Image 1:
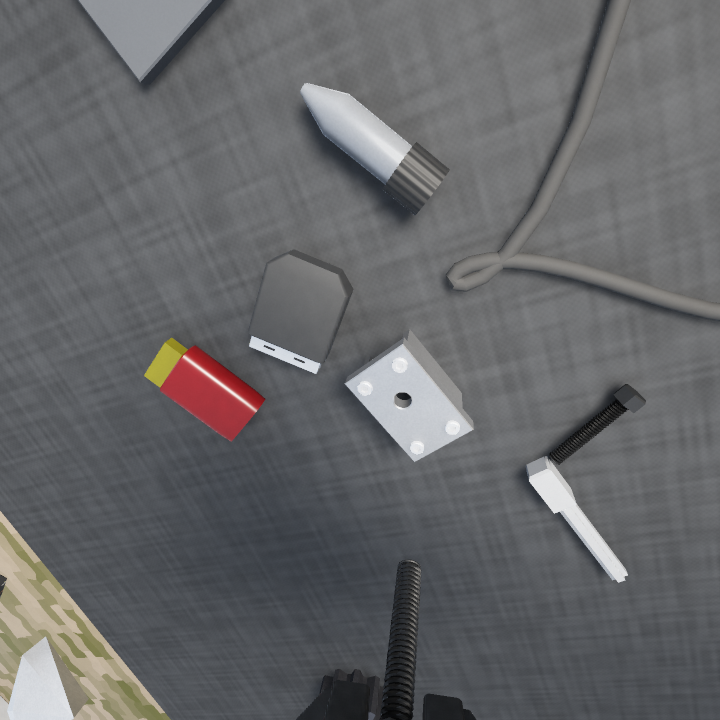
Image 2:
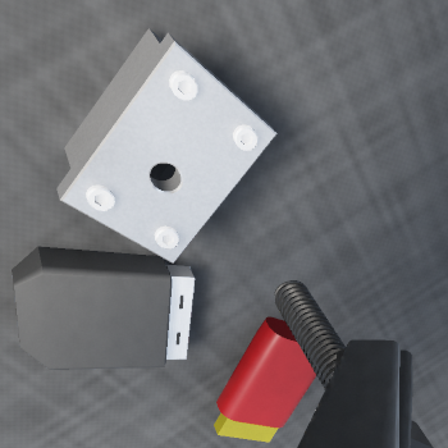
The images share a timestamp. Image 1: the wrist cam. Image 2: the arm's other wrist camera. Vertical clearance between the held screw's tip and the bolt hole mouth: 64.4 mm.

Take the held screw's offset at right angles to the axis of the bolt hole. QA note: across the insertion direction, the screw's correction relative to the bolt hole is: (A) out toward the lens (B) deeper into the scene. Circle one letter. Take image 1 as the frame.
A
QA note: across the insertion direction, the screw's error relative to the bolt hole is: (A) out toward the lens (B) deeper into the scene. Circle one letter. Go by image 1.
B
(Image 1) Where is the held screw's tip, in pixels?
x=409, y=567
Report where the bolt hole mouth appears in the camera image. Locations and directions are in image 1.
x=402, y=400
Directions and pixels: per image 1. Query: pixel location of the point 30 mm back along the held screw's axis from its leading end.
x=397, y=703
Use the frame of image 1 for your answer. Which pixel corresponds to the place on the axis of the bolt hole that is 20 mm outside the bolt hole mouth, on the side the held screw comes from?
x=397, y=431
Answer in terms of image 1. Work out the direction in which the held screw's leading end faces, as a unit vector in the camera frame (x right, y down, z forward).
[0.17, -0.42, 0.89]
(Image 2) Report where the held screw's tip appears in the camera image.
x=290, y=295
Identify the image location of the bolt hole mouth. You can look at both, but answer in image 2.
x=166, y=178
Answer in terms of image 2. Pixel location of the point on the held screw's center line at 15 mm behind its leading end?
x=324, y=349
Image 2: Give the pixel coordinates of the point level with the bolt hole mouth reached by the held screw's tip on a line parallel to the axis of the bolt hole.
x=194, y=138
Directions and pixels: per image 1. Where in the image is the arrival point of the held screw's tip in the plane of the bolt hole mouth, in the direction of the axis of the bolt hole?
x=422, y=422
